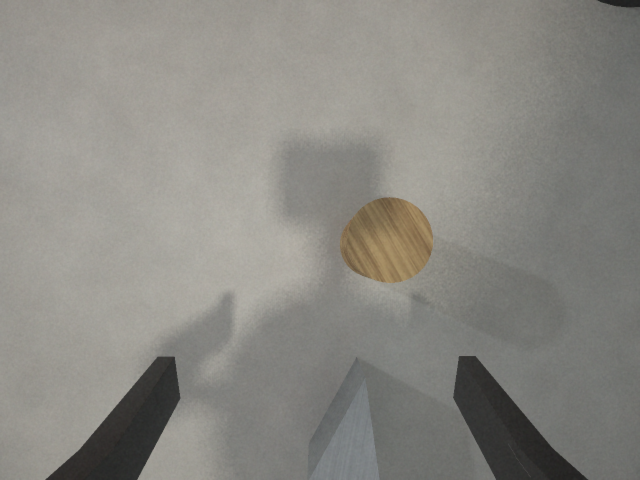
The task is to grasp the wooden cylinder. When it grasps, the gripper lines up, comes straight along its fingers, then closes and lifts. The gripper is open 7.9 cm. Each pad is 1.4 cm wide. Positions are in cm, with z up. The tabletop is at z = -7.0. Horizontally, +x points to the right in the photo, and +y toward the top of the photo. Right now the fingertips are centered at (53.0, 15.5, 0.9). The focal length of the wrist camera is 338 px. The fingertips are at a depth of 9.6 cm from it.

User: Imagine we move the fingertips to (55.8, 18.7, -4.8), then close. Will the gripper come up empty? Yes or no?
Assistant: No

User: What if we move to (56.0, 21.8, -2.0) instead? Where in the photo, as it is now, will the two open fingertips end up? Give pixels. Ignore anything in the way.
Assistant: (291, 180) and (498, 180)

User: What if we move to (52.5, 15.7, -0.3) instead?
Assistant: (176, 357) and (423, 356)

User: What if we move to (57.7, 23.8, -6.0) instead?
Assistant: (333, 159) and (490, 160)

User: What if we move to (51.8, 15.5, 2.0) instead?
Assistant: (113, 393) and (428, 393)
